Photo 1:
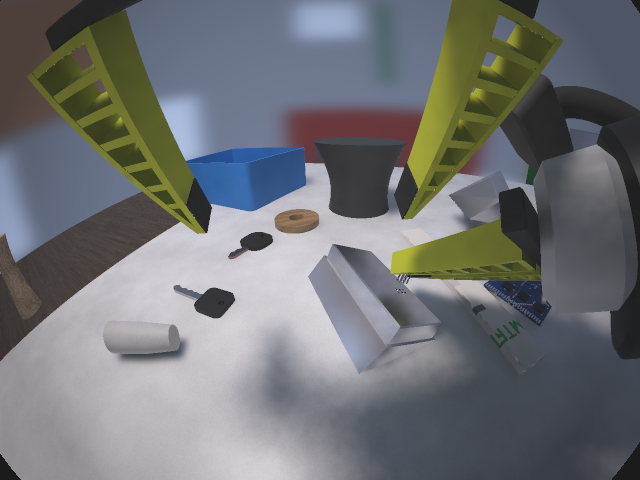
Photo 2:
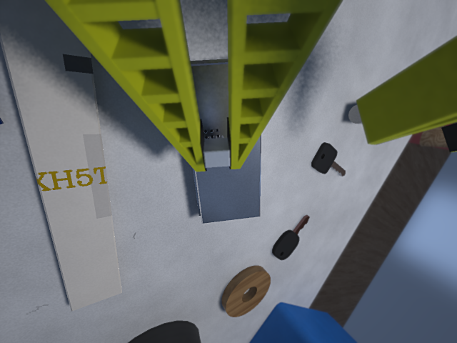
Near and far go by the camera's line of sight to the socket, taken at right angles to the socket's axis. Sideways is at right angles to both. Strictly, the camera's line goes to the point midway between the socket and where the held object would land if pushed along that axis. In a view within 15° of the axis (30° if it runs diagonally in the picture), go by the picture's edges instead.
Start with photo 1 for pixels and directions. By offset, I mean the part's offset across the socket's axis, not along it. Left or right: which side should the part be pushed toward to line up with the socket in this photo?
right
